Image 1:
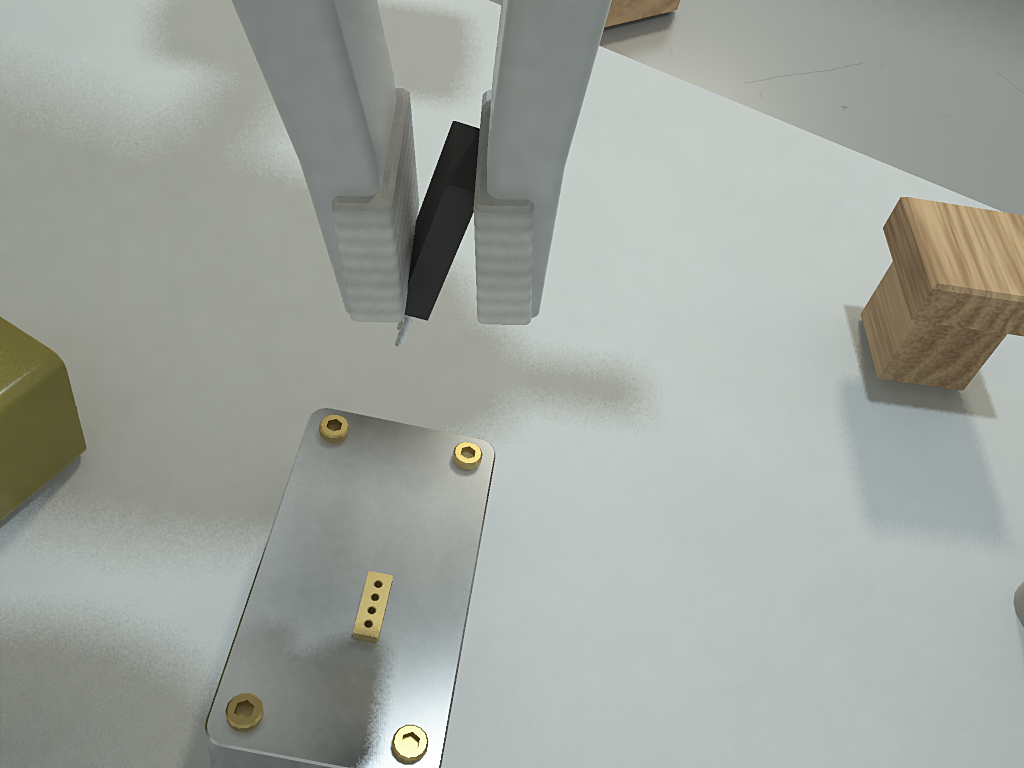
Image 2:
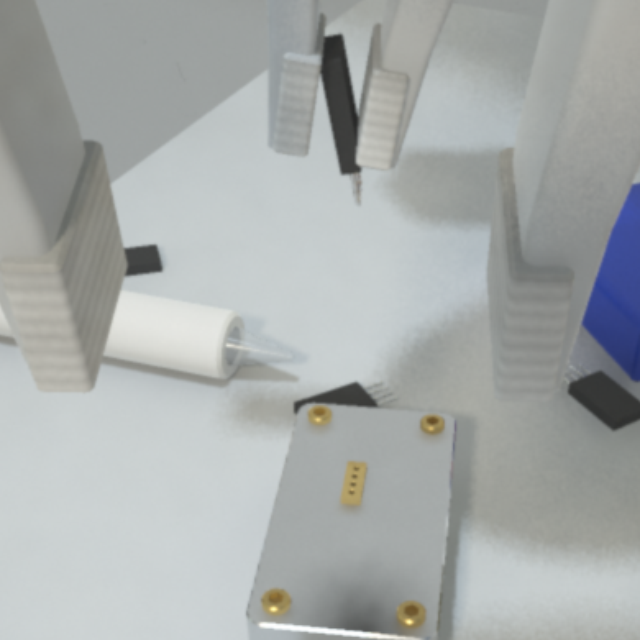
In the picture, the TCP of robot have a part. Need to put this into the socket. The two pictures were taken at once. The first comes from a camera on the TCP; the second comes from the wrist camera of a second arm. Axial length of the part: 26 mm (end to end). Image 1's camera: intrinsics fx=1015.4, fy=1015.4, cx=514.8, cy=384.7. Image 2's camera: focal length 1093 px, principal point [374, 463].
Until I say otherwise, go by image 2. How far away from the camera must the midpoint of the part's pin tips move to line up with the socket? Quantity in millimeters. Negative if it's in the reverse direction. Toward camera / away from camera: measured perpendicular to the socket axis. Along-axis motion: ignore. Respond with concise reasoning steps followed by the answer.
Image 2: tip at [358, 194], socket at [354, 479]
Image 1: tip at [401, 320], socket at [373, 603]
Let g be the gap along the axis, d the offset away from image 2's camera, and s the offset to the right in image 2
s ≈ 0.8 mm
In image 2 it looks 49.6 mm out along the axis: 0.74 g + 0.68 d = 49.6
In image 1 it looks 33.4 mm out along the axis: 0.47 g - 0.88 d - 0.01 s = 33.4
Solving: g = 68.4 mm, d = -1.5 mm
=> +1.5
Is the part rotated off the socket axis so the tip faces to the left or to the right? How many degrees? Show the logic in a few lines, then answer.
Tip at [358, 194]
20 mm back along its center line: [337, 83]
If it were straight, that would be at [359, 81]
The difference has a component of 21.7 px to the left
At about 6.18 px/mm, that's 21.7 / 6.18 = 3.5 mm
Its top leans asin(3.5 / 20) = 10° that way, so its tip points to the right
=> Right, 10°
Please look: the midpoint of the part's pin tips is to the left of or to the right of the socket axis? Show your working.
Tip at [358, 194], socket at [354, 479]
Gap along the axis ≈ 68.7 mm
Pushed straight in, it lands at [357, 484]
Its miss has a component of 3.9 px to the right
Scale that way ≈ 4.63 px/mm
Offset = 3.9 / 4.63 = 0.8 mm
=> Right
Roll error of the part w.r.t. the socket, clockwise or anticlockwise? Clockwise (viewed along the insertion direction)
Anticlockwise
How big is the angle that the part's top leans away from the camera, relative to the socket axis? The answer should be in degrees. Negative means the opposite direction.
+1
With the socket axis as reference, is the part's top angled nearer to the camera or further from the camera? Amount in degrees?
Further, 1°
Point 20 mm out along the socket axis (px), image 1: [381, 542]
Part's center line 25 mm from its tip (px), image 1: [464, 162]
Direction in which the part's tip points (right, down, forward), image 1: [-0.34, 0.60, 0.73]
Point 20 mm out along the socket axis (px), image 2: [354, 407]
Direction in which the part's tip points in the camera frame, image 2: [0.16, 0.74, 0.65]
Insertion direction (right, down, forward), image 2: [-0.01, 0.75, 0.67]
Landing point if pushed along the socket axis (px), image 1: [369, 595]
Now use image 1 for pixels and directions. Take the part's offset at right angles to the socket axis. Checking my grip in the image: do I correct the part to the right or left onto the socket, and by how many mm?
Right, 0.9 mm
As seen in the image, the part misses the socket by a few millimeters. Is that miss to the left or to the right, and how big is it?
To the left, 0.9 mm
